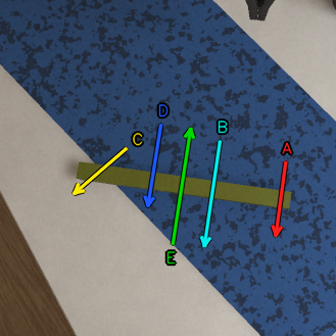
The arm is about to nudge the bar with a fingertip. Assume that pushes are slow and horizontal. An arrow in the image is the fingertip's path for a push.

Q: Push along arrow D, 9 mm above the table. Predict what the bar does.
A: It slides, and turns counterclockwise by about 25° (seen from above).
